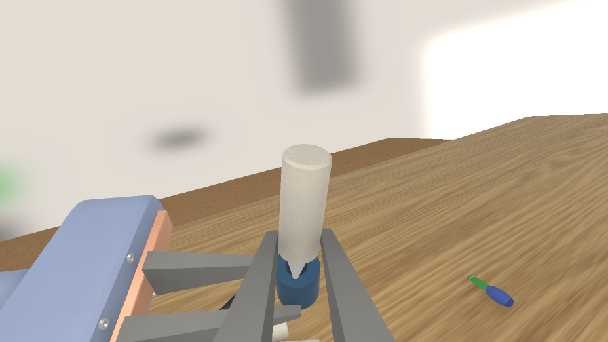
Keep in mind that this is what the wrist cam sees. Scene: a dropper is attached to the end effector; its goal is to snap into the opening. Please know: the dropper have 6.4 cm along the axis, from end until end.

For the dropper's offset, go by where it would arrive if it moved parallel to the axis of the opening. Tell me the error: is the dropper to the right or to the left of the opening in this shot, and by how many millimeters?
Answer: To the left, 1 millimeter
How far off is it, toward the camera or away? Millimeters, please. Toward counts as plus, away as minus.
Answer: +14 mm
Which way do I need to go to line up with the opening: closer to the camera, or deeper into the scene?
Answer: Deeper into the scene.
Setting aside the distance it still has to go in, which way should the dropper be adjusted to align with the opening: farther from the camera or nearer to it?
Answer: Farther
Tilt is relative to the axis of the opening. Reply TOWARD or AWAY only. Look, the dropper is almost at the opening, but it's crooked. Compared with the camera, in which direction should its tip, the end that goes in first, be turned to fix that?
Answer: AWAY
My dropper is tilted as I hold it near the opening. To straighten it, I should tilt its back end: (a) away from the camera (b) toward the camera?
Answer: b
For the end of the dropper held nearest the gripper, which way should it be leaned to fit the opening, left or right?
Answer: left
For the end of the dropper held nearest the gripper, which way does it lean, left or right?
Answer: right
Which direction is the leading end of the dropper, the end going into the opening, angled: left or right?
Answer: left
